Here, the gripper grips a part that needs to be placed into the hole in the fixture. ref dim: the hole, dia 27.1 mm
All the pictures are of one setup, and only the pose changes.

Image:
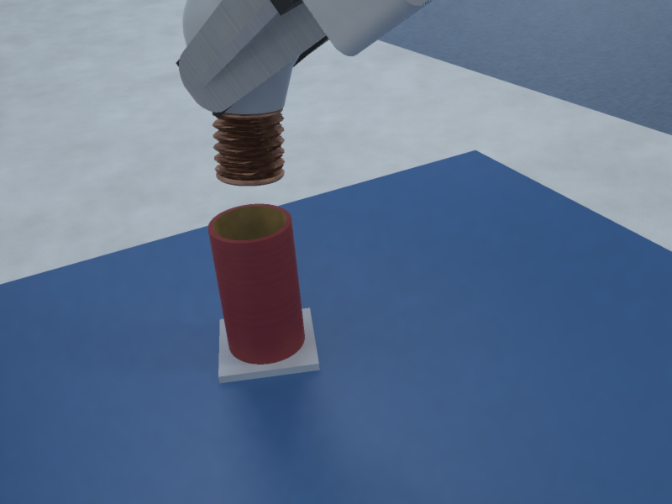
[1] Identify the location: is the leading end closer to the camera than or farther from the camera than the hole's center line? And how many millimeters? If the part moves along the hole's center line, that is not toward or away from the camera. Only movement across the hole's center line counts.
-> 7 mm farther

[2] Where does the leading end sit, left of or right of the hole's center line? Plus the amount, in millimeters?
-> 3 mm right

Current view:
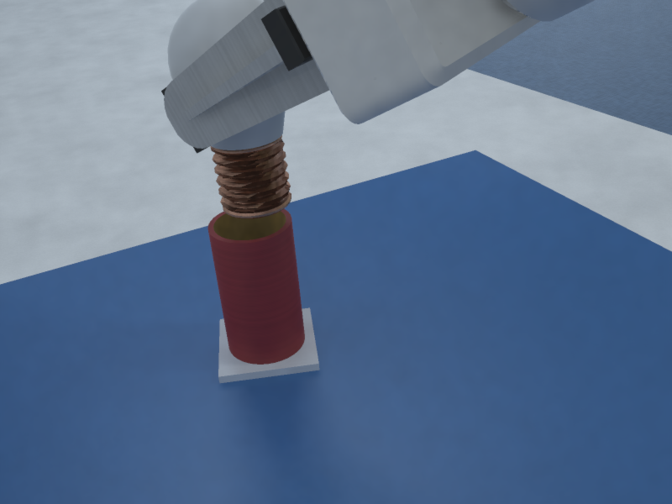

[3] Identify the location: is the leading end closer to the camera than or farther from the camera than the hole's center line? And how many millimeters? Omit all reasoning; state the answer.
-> 3 mm closer

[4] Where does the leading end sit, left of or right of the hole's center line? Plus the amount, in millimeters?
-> 4 mm right

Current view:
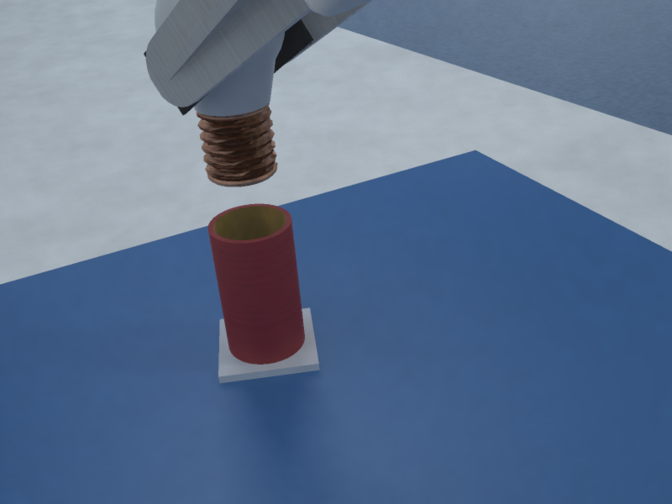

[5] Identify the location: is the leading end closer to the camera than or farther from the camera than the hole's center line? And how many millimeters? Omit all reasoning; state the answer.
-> 0 mm

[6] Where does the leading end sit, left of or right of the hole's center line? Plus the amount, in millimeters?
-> 0 mm

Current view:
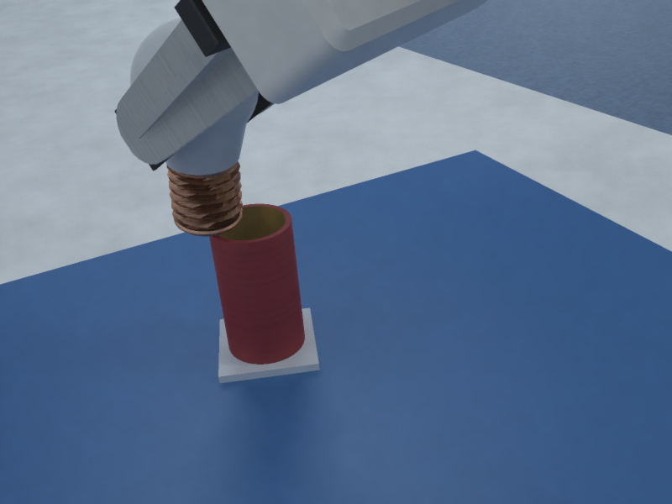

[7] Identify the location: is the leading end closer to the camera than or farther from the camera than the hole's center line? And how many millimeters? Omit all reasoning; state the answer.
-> 3 mm farther

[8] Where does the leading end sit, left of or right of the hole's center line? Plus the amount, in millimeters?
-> 15 mm left
